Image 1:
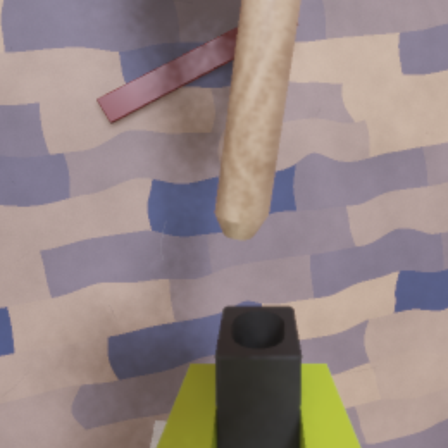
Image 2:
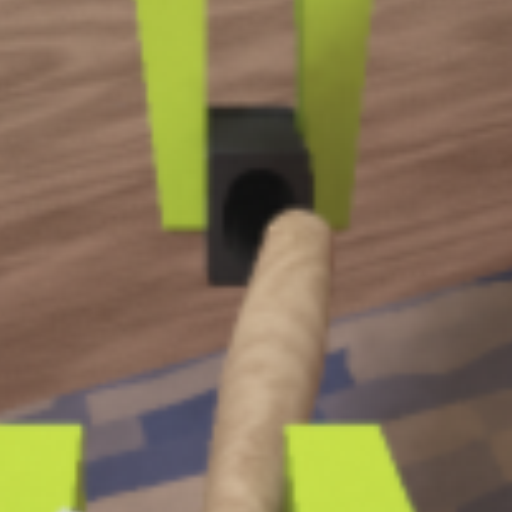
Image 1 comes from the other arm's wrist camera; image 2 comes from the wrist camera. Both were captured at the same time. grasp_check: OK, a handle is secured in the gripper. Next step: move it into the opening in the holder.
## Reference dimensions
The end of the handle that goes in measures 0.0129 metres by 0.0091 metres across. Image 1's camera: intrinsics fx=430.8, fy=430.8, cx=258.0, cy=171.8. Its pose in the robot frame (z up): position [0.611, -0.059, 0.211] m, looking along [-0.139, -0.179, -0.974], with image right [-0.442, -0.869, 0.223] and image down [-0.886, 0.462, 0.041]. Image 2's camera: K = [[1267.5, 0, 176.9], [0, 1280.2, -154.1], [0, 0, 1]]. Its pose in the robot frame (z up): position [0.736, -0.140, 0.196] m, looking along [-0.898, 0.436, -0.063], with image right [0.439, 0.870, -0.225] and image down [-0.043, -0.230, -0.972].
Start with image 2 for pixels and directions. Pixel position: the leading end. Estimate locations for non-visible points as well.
(296, 253)

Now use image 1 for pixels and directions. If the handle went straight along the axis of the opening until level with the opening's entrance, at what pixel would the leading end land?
(240, 328)

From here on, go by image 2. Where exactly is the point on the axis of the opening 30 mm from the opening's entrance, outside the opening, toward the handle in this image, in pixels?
(274, 275)

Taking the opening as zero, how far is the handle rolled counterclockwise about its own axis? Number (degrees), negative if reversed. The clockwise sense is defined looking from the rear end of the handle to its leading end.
-17.0

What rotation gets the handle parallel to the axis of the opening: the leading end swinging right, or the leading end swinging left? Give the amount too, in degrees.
left, 8.0 deg

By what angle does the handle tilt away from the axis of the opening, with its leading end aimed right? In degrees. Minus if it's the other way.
8.0

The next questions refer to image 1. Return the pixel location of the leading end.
(239, 233)

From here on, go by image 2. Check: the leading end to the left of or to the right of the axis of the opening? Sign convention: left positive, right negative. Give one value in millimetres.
-4

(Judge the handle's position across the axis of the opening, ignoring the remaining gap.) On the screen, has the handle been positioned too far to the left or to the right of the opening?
It has been positioned too far to the right.

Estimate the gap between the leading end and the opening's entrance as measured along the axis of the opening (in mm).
20 mm

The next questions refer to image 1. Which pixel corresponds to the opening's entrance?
(258, 328)

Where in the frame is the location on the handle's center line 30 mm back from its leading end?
(261, 75)

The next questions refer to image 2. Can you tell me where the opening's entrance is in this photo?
(260, 219)

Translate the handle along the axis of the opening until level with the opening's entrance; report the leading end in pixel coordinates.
(284, 218)

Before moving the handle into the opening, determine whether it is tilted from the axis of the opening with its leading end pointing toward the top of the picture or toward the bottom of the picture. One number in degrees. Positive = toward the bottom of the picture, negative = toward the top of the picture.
0.6

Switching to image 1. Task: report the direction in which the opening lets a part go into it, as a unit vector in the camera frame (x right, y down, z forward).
[0.00, 0.99, 0.17]

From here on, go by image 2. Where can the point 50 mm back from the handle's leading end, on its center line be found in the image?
(269, 387)
